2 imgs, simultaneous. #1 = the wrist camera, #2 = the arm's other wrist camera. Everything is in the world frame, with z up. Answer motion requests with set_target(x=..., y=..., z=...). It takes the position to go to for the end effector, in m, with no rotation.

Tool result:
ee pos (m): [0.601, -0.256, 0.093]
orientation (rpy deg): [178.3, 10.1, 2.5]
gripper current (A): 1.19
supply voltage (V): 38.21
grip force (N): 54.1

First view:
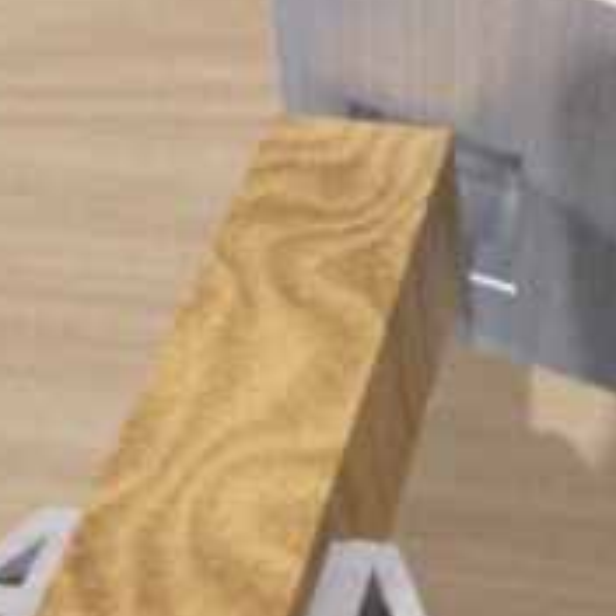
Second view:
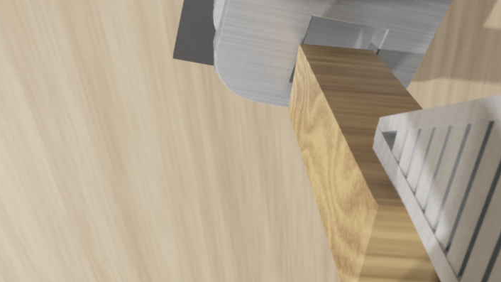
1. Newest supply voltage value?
38.21 V
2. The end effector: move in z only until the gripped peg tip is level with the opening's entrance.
set_target(x=0.601, y=-0.256, z=0.091)
